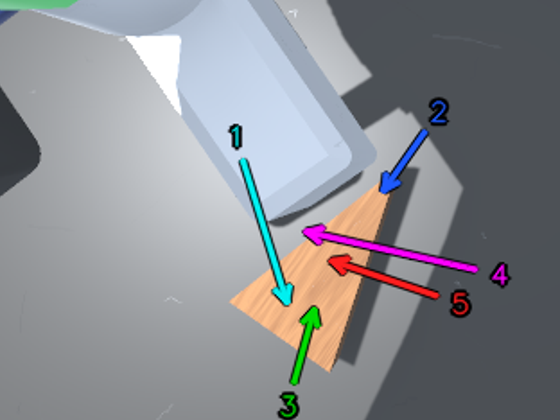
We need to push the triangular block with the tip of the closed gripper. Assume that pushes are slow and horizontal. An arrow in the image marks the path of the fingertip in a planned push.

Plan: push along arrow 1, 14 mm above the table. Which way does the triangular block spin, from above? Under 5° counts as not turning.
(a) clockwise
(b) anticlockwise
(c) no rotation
b
